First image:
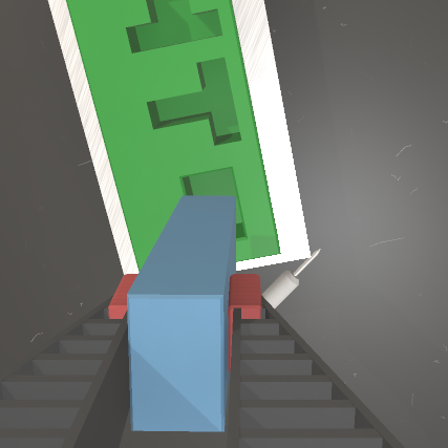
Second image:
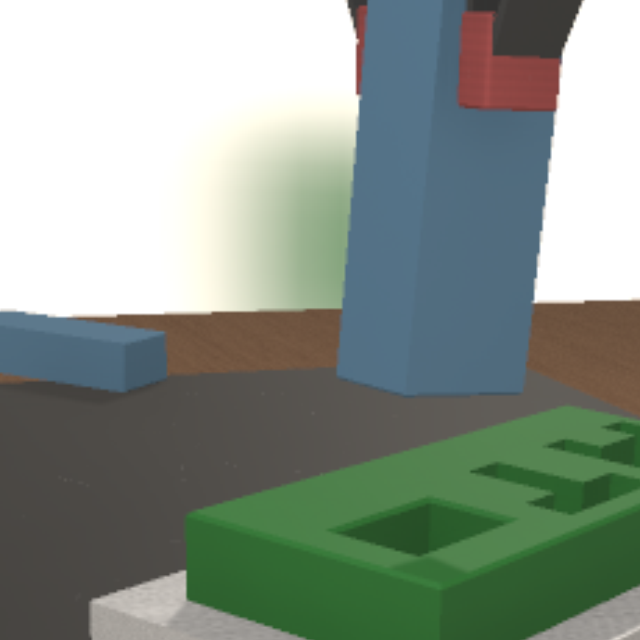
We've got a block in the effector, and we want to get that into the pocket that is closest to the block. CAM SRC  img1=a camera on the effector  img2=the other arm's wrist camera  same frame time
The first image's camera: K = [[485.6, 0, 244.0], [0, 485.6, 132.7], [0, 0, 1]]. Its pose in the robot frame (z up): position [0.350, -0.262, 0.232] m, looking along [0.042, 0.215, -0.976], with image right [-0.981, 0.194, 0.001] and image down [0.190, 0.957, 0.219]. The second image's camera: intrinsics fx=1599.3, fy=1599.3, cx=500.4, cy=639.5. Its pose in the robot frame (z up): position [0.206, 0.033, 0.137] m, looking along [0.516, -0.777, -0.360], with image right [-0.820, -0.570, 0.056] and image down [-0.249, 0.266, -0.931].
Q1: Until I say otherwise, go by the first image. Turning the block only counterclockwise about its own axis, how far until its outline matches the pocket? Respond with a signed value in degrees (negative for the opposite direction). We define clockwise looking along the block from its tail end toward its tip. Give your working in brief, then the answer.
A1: Across its tip, its midline runs from (184, 235) to (234, 235)
Matched to the pocket, that would run from (185, 240) to (234, 230)
So it's rolled about 11° clockwise
Answer: +11
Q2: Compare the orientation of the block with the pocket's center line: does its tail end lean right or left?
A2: left
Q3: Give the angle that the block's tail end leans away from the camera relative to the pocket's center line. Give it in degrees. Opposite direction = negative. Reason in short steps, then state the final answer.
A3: If it were straight, the block would be seen about 25° from end-on
It's seen about 20° from end-on
Its tail end leans 25 - 20 = 5° towards the camera, so its tip points away from the camera
Answer: -5
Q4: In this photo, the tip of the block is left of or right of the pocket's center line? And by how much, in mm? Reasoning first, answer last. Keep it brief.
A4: Tip at (209, 235), pocket at (214, 208)
Gap along the axis ≈ 25.6 mm
Pushed straight in, it lands at (213, 208)
Its miss has a component of 0.2 px left
Scale that way ≈ 2.52 px/mm
Offset = 0.2 / 2.52 = 0.1 mm
Answer: left, 0.1 mm
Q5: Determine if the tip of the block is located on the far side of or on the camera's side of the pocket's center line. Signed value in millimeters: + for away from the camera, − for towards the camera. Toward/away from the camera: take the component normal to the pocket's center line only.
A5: -0.2
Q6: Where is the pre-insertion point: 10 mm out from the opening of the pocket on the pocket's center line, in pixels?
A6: (212, 218)
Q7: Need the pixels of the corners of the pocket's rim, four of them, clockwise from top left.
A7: (181, 178), (230, 168), (245, 237), (198, 246)
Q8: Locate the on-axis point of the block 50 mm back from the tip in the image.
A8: (191, 303)
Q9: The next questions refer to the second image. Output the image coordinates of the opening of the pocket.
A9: (424, 524)
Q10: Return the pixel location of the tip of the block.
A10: (430, 387)
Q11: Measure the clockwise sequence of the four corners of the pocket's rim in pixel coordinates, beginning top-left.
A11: (331, 530), (430, 498), (513, 519), (417, 554)
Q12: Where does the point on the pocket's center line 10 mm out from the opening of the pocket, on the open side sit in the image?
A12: (426, 472)
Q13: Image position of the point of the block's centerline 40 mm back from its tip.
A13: (454, 154)
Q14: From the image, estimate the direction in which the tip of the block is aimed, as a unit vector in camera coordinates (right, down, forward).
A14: [-0.11, 0.95, 0.29]
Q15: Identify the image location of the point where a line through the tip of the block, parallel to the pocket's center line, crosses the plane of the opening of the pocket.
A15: (425, 524)
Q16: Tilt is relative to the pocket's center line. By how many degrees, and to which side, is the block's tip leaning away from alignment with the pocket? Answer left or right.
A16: 3 degrees, left
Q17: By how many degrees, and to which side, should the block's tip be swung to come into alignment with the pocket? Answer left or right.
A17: 3 degrees, right
